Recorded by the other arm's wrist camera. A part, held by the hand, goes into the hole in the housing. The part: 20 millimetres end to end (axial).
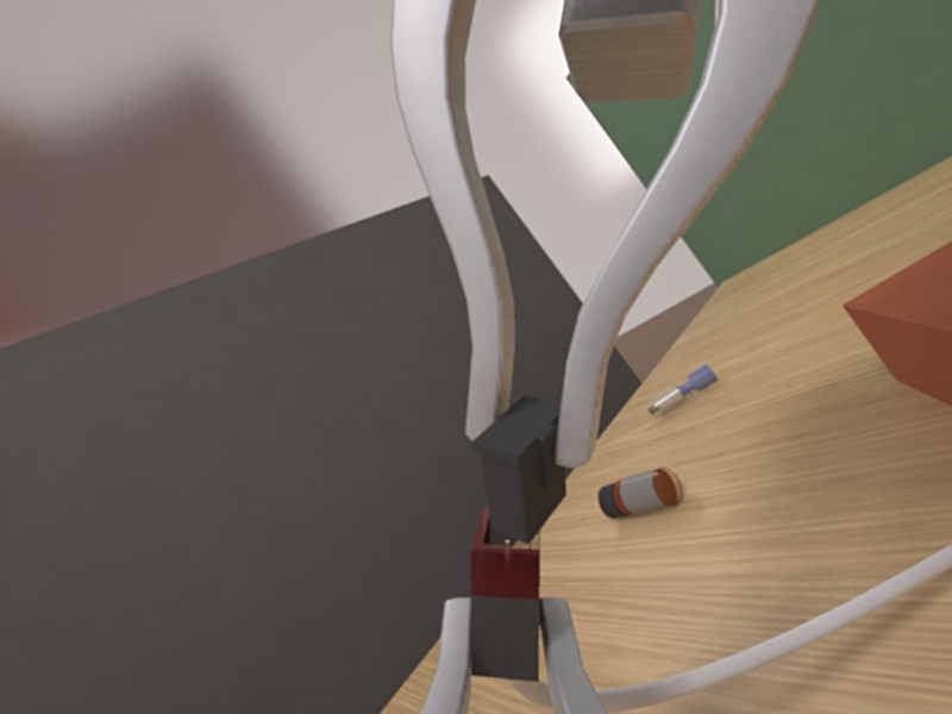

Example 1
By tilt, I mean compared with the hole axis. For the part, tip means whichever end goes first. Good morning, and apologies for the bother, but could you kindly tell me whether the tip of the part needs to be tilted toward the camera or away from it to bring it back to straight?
Toward
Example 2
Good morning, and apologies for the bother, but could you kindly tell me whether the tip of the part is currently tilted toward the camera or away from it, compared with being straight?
Away
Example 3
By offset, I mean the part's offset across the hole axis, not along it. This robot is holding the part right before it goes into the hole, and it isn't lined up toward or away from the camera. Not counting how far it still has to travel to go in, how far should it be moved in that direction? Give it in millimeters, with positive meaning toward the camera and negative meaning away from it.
-3 mm
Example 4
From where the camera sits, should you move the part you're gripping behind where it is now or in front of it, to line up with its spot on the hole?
Behind
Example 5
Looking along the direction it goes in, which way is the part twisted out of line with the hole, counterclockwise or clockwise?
It's twisted 31° clockwise out of line.
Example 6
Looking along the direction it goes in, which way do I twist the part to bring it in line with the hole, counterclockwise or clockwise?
Twist it 31° counterclockwise.
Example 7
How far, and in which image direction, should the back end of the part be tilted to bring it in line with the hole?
5° to the right
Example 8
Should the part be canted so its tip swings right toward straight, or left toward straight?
Left
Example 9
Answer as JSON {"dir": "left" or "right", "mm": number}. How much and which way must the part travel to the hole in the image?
{"dir": "left", "mm": 4}
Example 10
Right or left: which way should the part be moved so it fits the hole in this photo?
left
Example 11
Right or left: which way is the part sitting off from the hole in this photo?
right
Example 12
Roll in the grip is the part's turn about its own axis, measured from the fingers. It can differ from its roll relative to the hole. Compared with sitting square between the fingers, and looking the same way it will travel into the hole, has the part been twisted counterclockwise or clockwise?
clockwise
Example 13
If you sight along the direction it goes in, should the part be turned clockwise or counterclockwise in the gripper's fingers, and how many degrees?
Counterclockwise, 14 degrees
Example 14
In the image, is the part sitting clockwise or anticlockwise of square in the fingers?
clockwise
